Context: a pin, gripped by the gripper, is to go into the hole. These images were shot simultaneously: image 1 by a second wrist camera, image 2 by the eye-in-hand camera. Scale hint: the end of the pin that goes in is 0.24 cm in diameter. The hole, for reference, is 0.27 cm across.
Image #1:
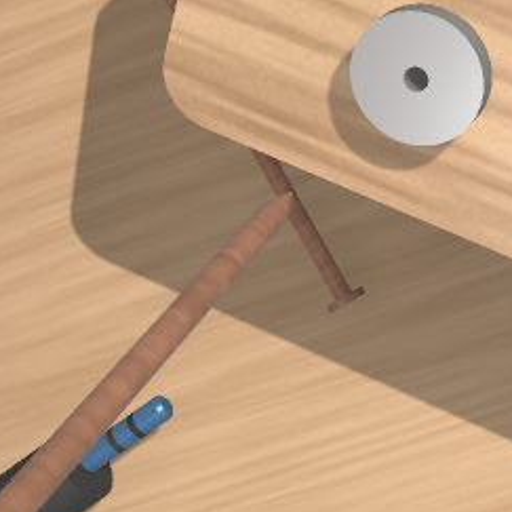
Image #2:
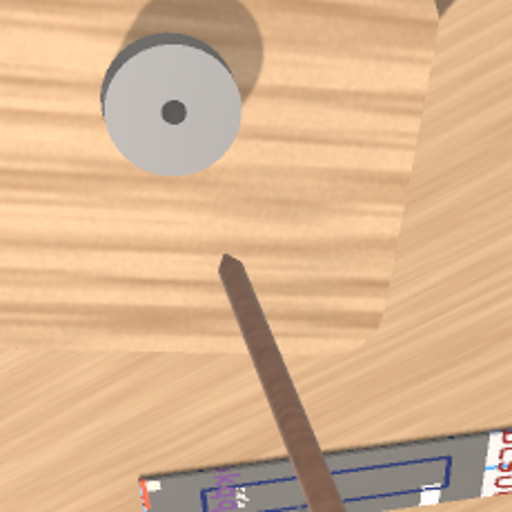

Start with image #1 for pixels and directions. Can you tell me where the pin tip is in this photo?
[290, 193]

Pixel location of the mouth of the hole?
[416, 79]

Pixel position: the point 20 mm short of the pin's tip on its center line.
[173, 327]

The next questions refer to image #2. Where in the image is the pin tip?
[225, 255]

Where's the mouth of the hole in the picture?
[173, 112]

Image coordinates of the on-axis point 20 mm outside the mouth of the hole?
[205, 200]

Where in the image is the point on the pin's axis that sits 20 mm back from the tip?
[263, 351]

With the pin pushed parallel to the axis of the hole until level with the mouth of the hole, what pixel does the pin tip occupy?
[172, 108]

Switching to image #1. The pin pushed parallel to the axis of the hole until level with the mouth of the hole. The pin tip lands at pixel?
[416, 83]

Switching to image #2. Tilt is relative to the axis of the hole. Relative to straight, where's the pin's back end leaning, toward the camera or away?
It's leaning toward the camera.

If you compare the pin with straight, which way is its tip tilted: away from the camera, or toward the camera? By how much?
Away from the camera, 6.4 degrees

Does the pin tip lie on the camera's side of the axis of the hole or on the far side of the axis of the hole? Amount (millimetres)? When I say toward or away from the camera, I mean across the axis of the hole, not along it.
0 mm
